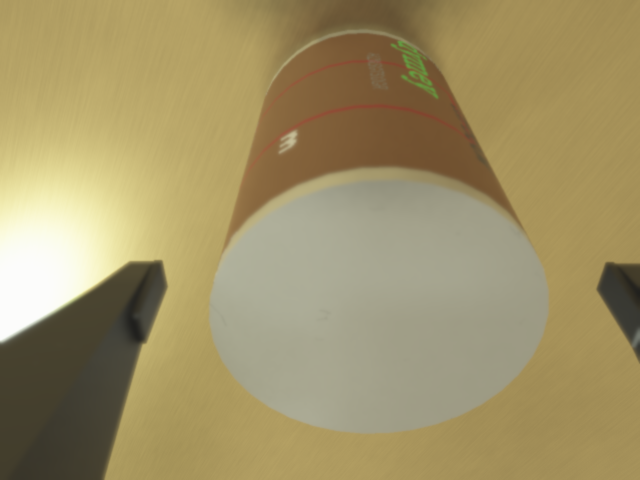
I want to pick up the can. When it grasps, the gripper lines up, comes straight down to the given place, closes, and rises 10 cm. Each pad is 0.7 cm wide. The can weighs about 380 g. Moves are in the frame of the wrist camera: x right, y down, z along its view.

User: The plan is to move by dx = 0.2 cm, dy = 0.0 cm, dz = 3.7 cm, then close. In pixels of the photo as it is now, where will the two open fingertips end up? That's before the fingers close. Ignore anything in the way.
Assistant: (212, 262) and (533, 264)

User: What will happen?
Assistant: It's held firmly, and lifts cleanly.

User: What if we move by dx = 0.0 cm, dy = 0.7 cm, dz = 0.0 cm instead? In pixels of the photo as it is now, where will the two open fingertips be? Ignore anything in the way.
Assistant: (165, 307) and (600, 309)

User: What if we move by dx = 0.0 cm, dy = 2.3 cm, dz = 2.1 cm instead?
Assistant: (190, 367) and (553, 370)

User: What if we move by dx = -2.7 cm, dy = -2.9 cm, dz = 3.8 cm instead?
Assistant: (99, 152) and (418, 153)
